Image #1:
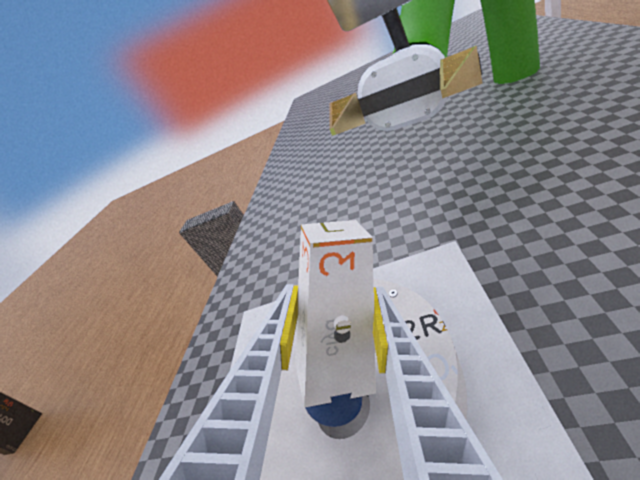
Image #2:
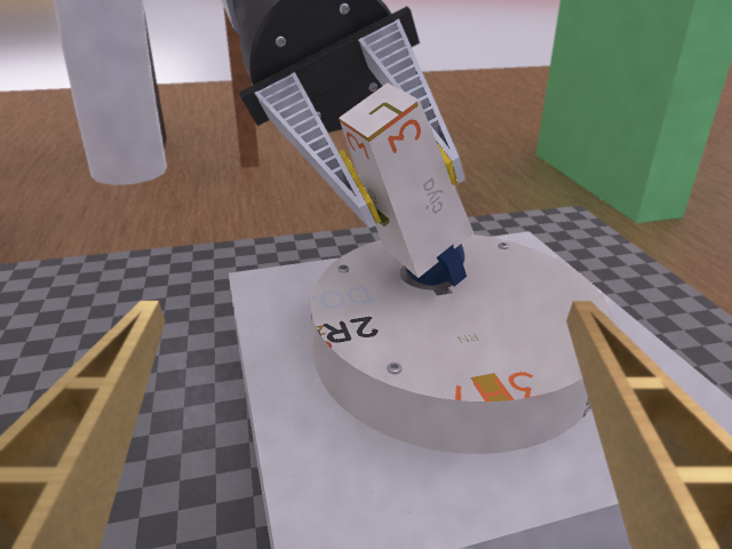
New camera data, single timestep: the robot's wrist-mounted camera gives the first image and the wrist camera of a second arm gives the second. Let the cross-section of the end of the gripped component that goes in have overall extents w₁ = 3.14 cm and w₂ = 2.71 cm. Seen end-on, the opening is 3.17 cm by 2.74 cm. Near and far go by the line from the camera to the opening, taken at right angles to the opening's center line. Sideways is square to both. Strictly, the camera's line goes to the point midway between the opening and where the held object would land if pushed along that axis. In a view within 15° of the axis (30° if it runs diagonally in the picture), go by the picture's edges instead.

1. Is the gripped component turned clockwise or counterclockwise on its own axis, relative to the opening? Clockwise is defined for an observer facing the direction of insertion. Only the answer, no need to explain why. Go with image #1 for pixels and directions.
Counterclockwise

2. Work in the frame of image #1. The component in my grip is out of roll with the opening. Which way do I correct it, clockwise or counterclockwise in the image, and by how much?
Clockwise, by 15°.

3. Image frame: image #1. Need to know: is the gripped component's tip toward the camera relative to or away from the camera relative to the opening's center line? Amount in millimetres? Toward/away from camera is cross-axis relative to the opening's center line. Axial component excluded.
Away, 1.8 mm

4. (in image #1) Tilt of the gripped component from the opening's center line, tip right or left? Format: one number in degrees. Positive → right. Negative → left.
-27

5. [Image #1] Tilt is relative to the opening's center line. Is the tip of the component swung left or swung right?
It's swung left.
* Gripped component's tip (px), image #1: (332, 401)
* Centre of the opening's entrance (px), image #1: (342, 407)
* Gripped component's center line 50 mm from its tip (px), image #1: (333, 311)
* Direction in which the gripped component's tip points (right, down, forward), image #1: [0.00, 0.93, 0.38]
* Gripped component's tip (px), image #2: (435, 261)
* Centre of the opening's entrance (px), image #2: (429, 273)
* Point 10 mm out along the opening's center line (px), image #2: (430, 254)
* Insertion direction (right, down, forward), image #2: [0.00, 0.87, 0.50]
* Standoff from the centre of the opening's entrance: 6.1 mm
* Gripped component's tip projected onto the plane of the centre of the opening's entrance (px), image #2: (434, 273)
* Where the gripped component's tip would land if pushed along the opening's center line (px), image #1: (337, 407)

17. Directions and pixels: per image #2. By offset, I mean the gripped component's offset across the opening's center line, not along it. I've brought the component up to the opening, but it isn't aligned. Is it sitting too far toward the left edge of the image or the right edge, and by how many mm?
The right edge, 2.4 mm

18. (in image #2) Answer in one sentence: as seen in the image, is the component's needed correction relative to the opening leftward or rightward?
Its needed correction is leftward.
